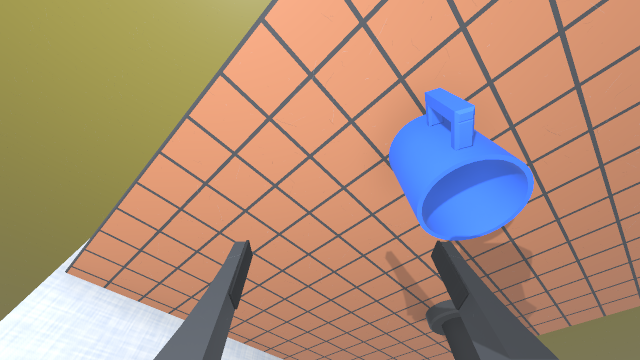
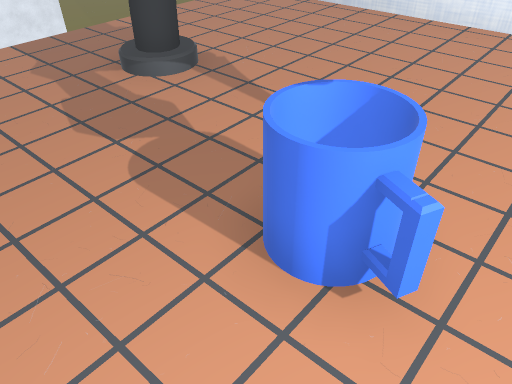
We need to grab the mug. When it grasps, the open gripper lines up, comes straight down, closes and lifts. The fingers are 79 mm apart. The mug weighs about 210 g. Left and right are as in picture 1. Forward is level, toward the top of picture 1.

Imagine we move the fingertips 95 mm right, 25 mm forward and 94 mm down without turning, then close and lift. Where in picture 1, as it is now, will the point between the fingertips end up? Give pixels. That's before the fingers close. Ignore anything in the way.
(467, 118)

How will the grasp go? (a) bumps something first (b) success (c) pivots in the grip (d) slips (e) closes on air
b

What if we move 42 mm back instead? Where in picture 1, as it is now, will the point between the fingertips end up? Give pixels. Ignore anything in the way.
(338, 300)

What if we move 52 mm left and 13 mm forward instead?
(215, 225)

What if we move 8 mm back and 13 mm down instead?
(339, 238)

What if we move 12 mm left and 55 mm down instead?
(317, 178)

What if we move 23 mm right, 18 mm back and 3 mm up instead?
(389, 278)

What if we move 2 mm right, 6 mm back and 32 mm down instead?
(340, 208)

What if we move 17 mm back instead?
(340, 272)

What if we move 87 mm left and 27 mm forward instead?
(110, 198)
